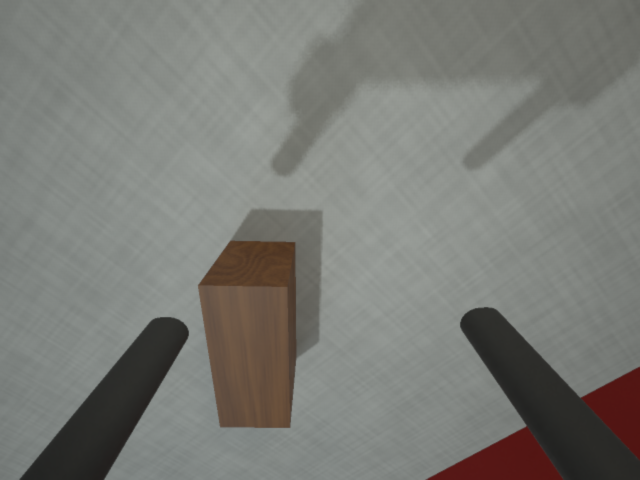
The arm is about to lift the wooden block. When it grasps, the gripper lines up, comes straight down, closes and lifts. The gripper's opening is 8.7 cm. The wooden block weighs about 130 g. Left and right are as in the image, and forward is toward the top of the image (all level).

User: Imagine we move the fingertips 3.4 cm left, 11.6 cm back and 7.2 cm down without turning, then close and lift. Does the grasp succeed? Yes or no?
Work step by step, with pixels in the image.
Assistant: Open fingertips: [211, 393] and [334, 390]
Their height above the table: 2.1 cm
Way in: clear.
Between the pads: nothing. They close 0.3 cm to the side of it.
Answer: No

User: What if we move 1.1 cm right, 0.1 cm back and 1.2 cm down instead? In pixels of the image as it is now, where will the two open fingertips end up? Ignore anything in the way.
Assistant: [233, 308] and [472, 301]

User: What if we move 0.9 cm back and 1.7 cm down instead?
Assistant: [212, 316] and [434, 309]

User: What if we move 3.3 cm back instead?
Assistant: [205, 398] and [441, 391]

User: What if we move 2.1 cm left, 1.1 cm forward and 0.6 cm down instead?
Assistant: [129, 289] and [391, 281]
